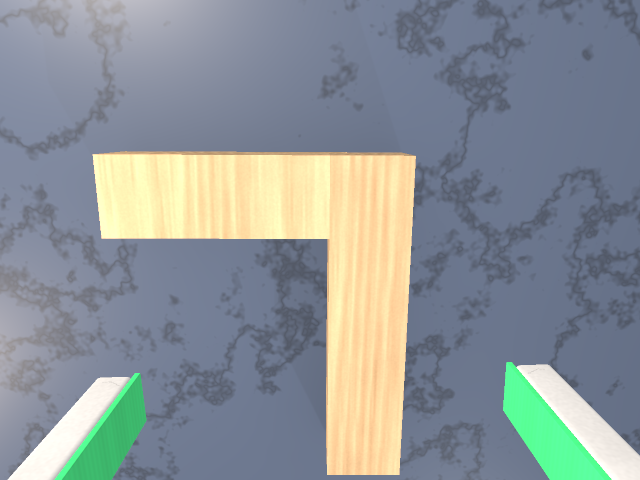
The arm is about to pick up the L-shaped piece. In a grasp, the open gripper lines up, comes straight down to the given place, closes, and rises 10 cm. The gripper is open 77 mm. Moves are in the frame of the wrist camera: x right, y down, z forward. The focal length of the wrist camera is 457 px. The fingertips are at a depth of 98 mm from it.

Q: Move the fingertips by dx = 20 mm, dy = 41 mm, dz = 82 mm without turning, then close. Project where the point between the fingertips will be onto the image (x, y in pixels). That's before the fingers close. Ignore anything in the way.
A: (372, 425)

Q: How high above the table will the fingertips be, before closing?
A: 9 mm

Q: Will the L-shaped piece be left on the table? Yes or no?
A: No
